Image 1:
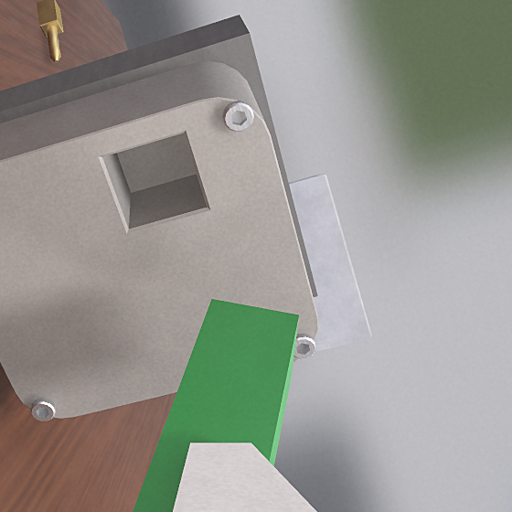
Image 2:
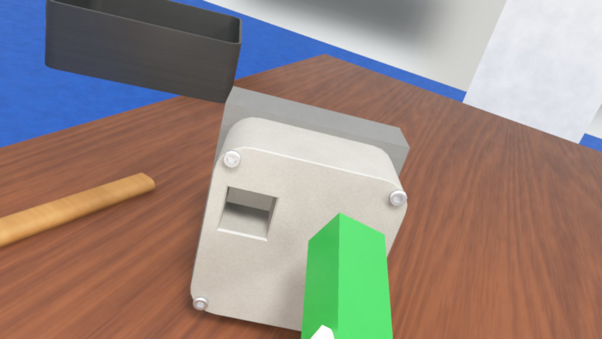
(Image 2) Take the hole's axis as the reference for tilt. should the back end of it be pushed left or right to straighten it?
right
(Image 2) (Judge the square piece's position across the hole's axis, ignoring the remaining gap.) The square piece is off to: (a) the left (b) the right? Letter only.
b
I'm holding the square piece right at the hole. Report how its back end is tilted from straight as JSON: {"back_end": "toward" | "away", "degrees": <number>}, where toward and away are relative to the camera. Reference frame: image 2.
{"back_end": "away", "degrees": 17.3}
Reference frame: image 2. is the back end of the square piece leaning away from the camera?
yes
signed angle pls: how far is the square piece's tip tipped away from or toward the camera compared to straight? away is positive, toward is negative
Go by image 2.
-17.3°
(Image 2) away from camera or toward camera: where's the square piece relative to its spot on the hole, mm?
toward camera, 3 mm
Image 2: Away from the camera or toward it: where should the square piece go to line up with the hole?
Away from it
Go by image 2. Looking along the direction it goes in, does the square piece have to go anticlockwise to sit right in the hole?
Yes
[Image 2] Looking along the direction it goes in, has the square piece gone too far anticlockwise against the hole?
No
